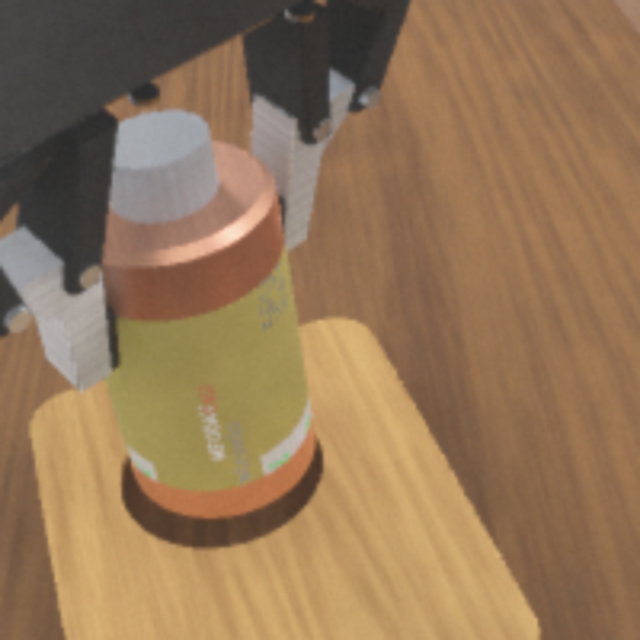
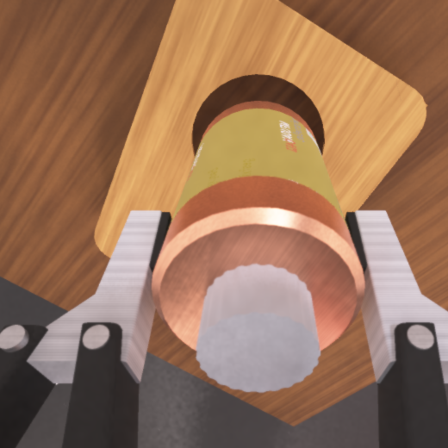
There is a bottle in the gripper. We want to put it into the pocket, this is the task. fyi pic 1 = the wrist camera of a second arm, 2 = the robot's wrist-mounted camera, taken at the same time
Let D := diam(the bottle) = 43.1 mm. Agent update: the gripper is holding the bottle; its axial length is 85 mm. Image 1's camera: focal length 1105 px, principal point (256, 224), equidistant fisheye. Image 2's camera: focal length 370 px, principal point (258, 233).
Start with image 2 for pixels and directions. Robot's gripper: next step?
Shift the bottle 3 mm closer to the camera. Then guide it straight in.
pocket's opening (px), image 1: (220, 467)
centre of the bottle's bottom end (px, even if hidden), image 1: (224, 453)
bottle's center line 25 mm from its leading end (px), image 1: (206, 375)
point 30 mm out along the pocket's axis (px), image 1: (198, 376)
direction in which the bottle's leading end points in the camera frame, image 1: [0.14, 0.82, 0.56]
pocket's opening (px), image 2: (258, 145)
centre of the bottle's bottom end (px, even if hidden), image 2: (258, 160)
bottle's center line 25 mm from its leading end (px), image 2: (258, 192)
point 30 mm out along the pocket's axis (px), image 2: (258, 180)
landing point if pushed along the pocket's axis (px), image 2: (258, 152)
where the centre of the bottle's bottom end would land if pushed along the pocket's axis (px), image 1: (229, 473)
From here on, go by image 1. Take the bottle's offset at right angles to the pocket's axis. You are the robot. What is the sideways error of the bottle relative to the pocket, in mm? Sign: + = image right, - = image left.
+2 mm
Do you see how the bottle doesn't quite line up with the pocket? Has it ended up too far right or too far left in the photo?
It's ended up too far right.
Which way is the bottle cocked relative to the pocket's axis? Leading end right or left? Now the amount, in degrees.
0°
